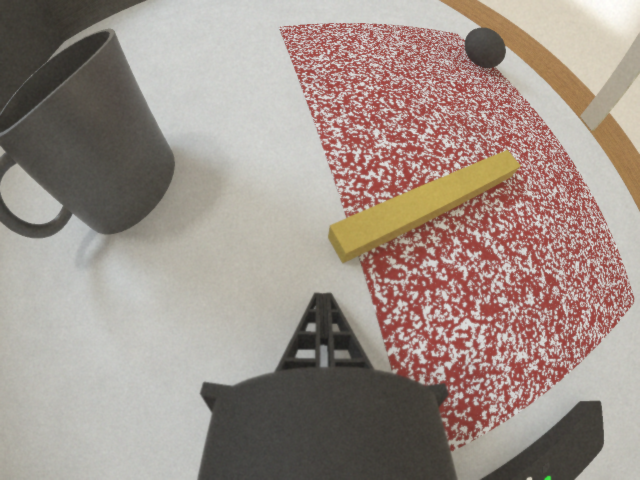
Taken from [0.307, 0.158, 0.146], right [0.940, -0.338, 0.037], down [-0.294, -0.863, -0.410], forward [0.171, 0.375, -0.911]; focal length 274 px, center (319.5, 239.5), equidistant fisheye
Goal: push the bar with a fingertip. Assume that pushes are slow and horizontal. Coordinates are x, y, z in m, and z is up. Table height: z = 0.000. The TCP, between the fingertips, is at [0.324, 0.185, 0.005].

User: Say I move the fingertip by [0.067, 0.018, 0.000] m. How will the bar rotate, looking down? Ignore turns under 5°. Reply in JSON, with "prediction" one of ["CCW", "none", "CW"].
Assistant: {"prediction": "none"}

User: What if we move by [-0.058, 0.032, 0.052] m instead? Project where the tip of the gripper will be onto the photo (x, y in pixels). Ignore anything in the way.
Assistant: [162, 234]
